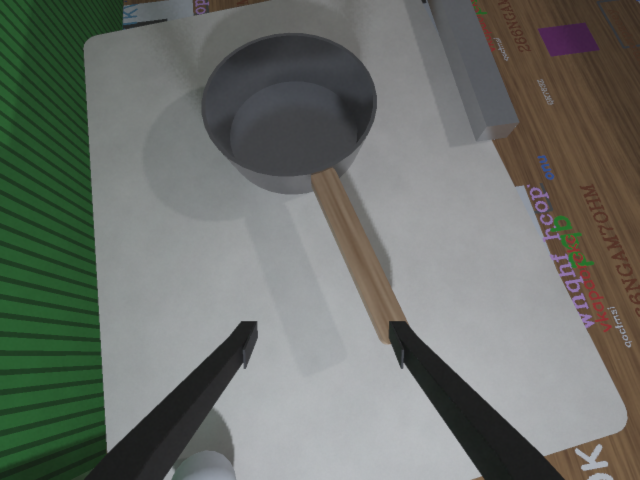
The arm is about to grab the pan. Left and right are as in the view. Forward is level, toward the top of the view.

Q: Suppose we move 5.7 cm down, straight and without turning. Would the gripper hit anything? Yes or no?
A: No
